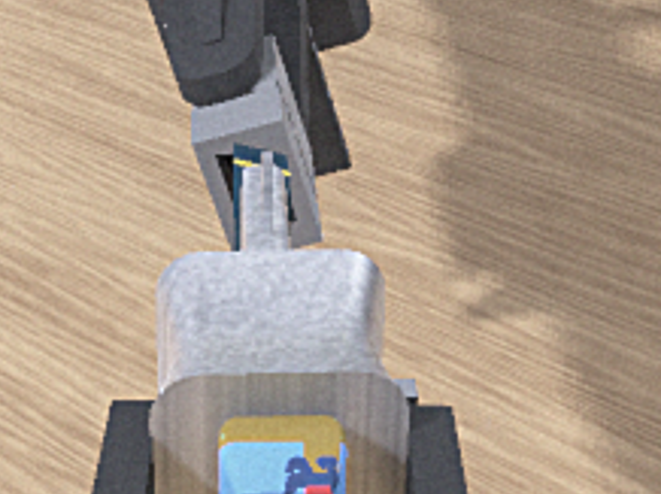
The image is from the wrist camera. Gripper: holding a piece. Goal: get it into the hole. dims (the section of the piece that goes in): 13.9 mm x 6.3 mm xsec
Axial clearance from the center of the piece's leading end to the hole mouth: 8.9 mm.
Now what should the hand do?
Swing the piece's rear end 4.9 degrees away from the viewer, pivoting on its tip. Twist it 16.6 degrees anticlockwise, as seen from its rear end. Shift the piece 6.6 mm away from the viewer. Then guide it straight in.
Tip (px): (260, 190)
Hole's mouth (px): (258, 194)
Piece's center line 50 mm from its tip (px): (278, 460)
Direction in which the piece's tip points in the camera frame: [-0.05, -0.42, 0.90]
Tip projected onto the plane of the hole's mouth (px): (256, 150)
